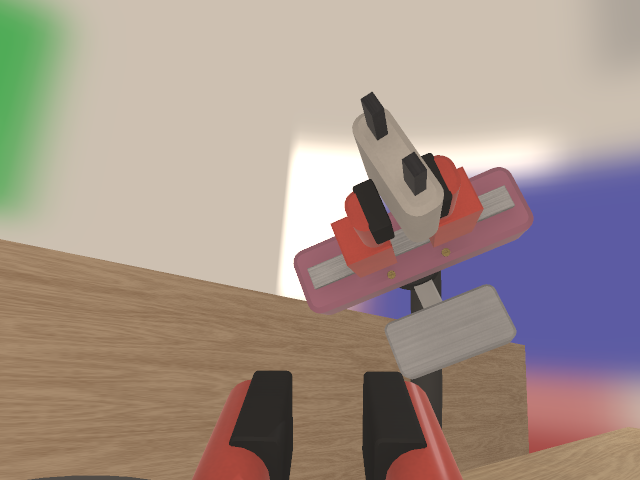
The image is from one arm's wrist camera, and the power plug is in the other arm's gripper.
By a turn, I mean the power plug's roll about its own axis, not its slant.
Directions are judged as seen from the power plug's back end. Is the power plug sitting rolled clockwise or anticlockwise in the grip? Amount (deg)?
Clockwise, 9°
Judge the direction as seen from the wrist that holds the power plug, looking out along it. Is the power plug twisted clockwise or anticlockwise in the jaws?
Clockwise
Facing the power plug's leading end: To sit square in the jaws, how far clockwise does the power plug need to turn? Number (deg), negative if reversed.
9
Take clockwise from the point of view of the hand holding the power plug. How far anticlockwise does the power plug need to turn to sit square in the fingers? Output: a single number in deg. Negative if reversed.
9
